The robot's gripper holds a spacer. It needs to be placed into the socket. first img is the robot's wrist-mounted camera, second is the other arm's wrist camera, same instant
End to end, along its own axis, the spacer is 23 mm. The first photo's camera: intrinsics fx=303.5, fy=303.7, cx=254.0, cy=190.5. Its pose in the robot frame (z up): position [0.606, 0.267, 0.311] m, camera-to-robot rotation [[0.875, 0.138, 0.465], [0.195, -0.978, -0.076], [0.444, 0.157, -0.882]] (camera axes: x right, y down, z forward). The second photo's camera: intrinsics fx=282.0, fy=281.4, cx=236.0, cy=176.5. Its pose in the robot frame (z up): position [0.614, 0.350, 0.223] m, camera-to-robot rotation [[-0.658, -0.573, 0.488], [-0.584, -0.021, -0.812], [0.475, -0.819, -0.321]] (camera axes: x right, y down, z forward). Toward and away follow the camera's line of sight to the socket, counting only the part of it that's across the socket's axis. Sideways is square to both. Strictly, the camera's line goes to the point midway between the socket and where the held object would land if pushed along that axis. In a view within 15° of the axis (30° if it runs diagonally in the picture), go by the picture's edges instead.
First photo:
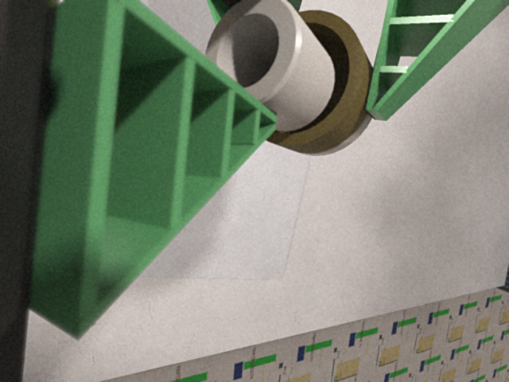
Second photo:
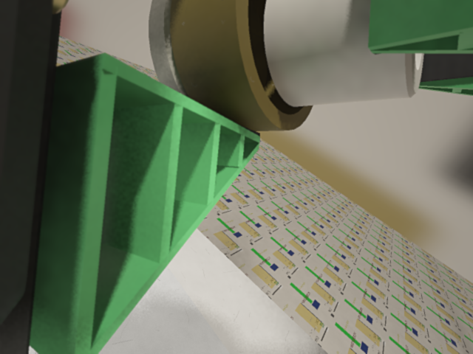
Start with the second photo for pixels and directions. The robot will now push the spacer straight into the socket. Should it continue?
Yes. It's lined up and straight, so push it straight in.
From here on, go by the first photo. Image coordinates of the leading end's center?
(290, 86)
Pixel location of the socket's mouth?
(293, 78)
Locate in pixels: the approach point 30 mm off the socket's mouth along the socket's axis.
(233, 27)
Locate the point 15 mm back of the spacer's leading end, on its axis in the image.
(264, 66)
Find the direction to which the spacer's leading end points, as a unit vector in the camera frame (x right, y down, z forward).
[0.53, 0.05, 0.85]
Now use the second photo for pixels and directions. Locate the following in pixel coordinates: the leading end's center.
(294, 45)
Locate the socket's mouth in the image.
(289, 38)
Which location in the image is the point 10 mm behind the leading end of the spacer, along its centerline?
(340, 35)
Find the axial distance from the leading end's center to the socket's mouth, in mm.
0.2
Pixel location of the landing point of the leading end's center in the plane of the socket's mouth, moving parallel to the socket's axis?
(293, 45)
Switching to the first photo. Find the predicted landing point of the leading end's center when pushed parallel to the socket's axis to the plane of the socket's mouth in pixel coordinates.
(290, 86)
